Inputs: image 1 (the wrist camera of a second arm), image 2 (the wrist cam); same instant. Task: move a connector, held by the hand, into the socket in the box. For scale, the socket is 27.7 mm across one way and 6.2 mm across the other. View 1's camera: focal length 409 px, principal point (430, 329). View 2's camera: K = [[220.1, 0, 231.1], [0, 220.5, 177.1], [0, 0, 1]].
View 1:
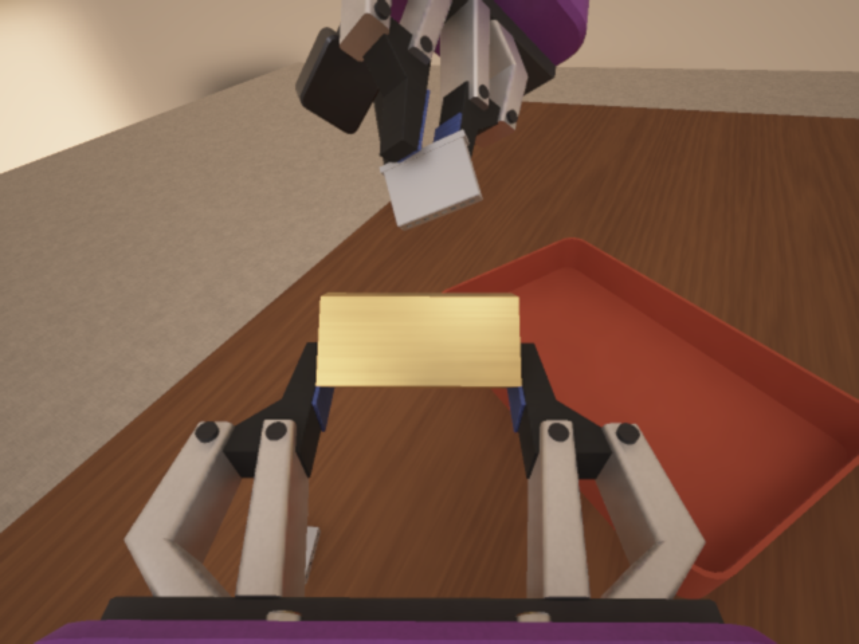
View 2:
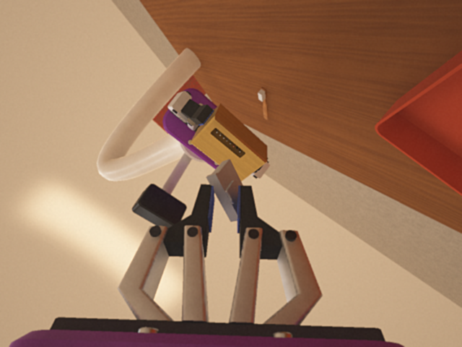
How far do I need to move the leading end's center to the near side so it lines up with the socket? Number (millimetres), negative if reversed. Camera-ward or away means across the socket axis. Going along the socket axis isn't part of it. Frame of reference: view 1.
0.8

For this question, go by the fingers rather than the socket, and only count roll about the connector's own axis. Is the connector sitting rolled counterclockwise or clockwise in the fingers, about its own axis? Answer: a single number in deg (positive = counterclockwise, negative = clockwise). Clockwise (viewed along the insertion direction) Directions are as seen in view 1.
29

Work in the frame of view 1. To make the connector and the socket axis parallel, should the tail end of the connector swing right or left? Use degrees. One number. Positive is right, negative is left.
15

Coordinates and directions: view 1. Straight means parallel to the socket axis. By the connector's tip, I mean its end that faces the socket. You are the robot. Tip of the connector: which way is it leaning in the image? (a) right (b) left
a

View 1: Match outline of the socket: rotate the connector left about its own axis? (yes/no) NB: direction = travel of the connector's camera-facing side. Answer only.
No

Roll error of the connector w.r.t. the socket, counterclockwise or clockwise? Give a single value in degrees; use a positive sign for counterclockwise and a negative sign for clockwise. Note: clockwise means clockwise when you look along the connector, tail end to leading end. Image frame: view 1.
-19
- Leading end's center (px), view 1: (439, 213)
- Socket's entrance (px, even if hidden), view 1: (403, 308)
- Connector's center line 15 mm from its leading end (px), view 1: (427, 169)
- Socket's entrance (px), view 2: (228, 143)
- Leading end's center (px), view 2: (236, 179)
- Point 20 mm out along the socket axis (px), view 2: (223, 160)
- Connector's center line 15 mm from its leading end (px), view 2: (227, 193)
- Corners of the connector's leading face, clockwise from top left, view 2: (222, 161), (230, 158), (249, 197), (241, 199)
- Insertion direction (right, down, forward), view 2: [0.13, -0.63, 0.77]
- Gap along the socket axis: 30.2 mm
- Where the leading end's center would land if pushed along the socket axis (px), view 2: (241, 152)
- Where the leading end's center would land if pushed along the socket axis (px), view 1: (439, 309)
